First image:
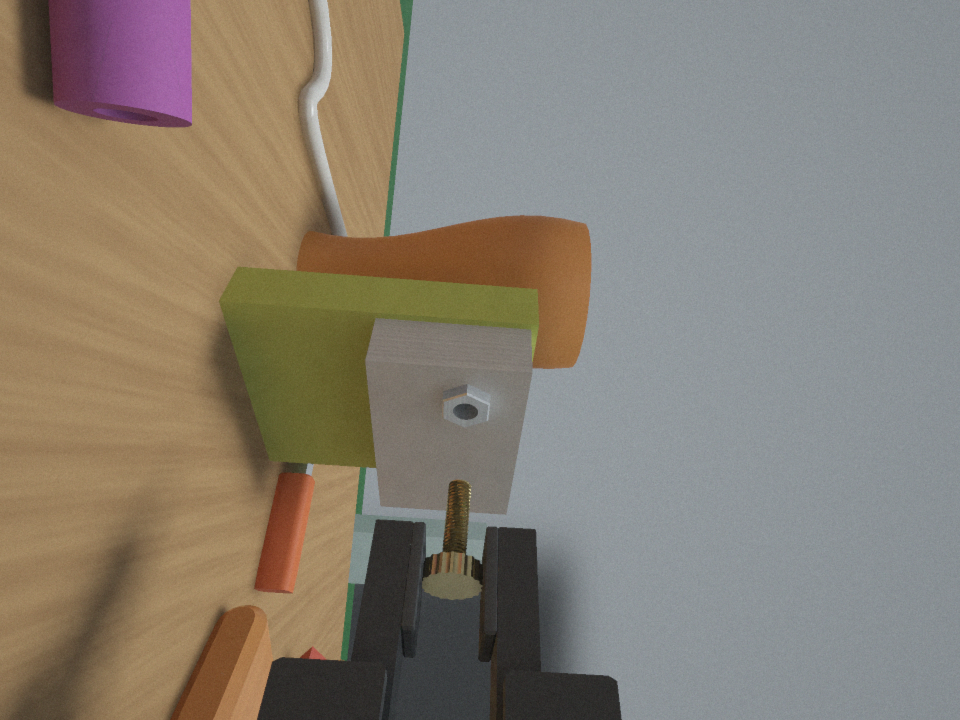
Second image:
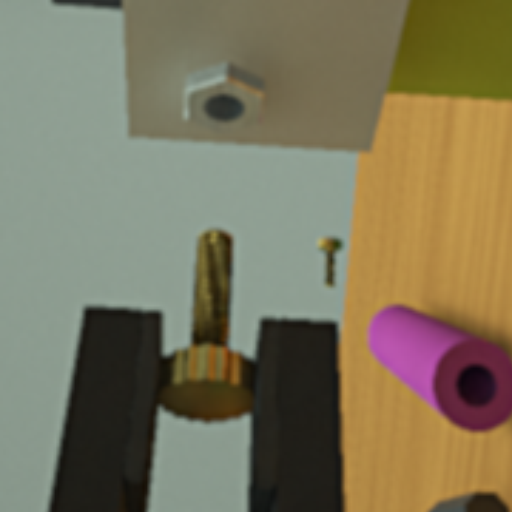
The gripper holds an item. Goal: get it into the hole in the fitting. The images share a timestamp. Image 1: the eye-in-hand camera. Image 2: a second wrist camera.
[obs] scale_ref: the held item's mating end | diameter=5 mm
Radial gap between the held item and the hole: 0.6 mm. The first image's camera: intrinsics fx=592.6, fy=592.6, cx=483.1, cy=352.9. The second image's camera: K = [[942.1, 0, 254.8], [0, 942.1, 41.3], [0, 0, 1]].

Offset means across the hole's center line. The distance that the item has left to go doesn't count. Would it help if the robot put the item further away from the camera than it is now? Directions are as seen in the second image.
No

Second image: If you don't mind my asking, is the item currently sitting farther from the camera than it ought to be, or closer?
farther
